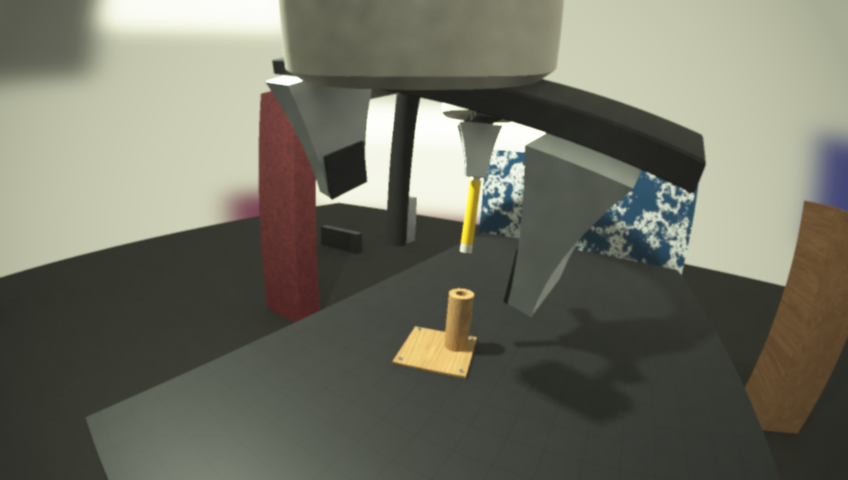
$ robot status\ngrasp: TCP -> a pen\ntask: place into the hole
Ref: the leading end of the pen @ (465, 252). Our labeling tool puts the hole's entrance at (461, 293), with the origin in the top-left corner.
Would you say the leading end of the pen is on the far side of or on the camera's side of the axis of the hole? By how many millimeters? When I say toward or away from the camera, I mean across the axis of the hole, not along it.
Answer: Hard to tell from this view: somewhere between 2.0 mm to the far side and 13.0 mm to the far side. A closer look or another angle would help.
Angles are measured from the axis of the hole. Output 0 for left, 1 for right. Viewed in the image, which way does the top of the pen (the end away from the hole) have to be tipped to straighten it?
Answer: 0
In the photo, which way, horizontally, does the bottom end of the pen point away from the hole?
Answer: Left
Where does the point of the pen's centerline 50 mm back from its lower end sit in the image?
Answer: (473, 198)
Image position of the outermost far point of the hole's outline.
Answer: (462, 290)
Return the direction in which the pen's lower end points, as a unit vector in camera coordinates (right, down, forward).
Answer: [-0.10, 0.96, 0.27]
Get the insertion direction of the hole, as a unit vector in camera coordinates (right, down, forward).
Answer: [-0.06, 0.96, 0.27]
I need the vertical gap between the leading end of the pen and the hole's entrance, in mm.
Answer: 38.2 mm
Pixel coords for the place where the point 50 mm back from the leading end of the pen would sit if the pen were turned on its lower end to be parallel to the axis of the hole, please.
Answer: (470, 198)
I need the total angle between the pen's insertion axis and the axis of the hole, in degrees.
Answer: 3°
